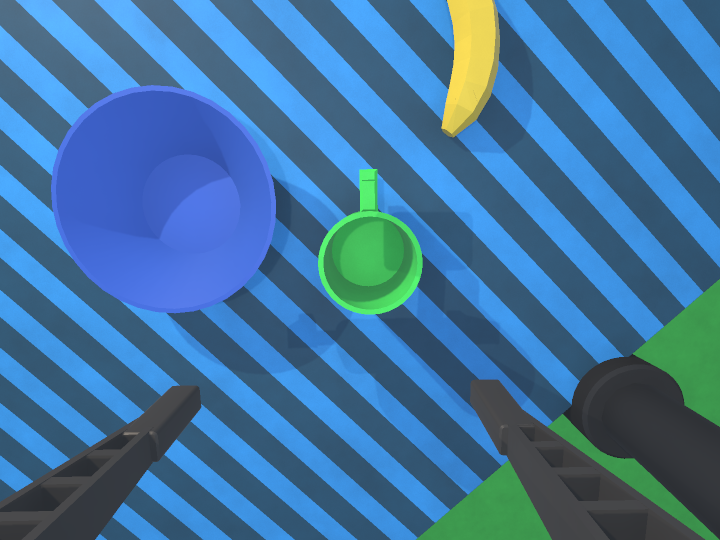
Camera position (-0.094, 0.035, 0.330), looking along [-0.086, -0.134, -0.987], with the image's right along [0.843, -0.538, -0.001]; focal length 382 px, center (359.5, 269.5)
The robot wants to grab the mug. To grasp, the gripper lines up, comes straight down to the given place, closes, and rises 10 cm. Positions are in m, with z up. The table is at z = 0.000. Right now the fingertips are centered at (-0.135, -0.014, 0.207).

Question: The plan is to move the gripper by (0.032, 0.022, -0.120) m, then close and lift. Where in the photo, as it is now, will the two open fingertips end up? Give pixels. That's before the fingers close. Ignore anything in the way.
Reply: (298, 252) and (443, 249)

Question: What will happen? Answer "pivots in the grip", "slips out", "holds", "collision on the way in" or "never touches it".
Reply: never touches it
